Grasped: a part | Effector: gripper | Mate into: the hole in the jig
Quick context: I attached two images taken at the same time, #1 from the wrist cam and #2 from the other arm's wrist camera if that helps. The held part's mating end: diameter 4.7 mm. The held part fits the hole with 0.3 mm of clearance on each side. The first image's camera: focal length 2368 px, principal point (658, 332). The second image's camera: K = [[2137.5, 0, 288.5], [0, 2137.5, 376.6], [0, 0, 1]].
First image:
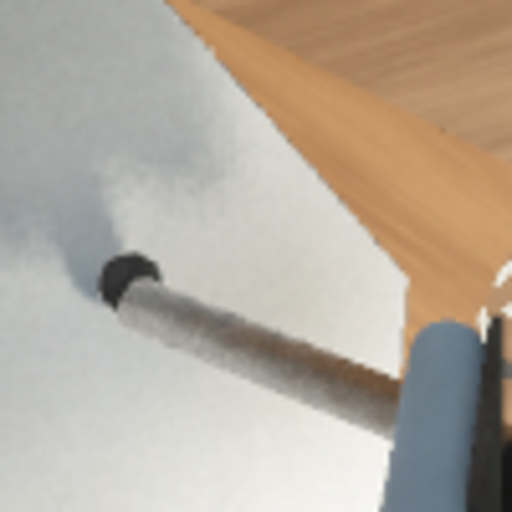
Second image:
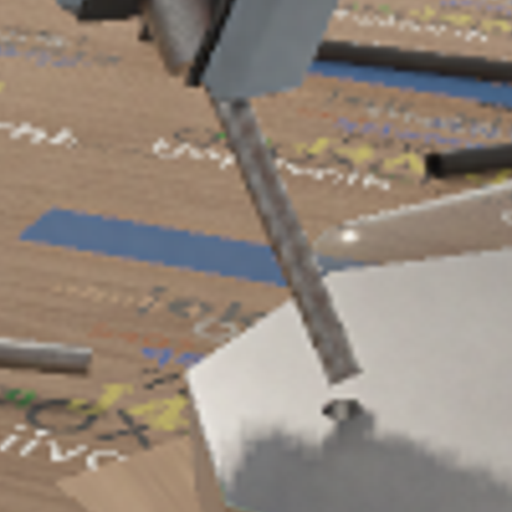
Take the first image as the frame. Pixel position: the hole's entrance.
(131, 283)
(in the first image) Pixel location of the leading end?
(140, 305)
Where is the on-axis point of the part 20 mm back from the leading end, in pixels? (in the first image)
(306, 373)
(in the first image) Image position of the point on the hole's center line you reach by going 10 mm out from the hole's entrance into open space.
(153, 299)
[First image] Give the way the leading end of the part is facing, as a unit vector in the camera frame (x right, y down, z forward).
[-0.78, -0.28, 0.55]
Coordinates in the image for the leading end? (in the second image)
(346, 379)
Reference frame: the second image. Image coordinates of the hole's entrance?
(342, 409)
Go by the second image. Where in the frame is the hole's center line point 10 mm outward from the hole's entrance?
(339, 340)
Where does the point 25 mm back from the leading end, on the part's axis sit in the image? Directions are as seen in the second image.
(271, 201)
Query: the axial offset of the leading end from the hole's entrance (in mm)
4
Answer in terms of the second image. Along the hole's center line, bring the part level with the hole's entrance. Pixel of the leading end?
(347, 404)
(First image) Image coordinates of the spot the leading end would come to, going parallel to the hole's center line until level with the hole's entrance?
(131, 299)
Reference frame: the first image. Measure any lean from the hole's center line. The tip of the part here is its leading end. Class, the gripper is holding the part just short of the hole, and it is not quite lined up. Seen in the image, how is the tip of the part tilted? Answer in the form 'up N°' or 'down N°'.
up 10.8°
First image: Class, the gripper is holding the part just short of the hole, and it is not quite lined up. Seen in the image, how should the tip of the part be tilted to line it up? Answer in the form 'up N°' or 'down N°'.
down 10.8°
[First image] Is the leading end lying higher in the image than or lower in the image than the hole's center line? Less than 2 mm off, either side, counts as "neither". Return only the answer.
neither
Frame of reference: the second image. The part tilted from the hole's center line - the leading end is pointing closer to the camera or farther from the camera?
Closer
